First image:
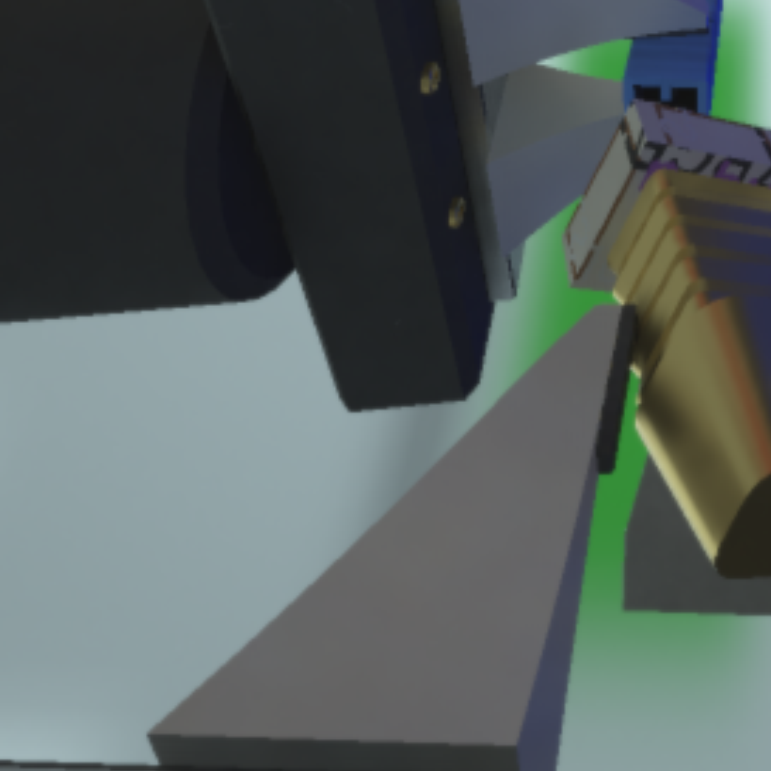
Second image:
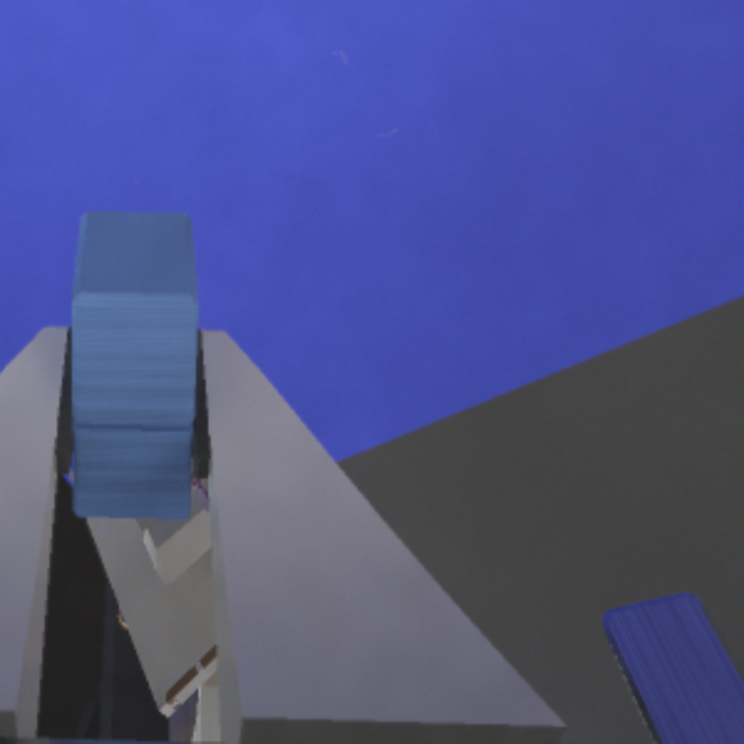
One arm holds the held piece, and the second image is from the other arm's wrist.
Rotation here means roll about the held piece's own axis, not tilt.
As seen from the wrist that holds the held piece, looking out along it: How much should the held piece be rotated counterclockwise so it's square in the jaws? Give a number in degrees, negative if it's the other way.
+27

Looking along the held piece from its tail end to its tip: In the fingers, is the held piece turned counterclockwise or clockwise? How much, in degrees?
Clockwise, 27°

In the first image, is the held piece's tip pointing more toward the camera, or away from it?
Away

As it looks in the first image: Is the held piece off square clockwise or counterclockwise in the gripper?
Clockwise

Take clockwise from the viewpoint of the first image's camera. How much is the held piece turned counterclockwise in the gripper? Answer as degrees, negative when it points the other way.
-27
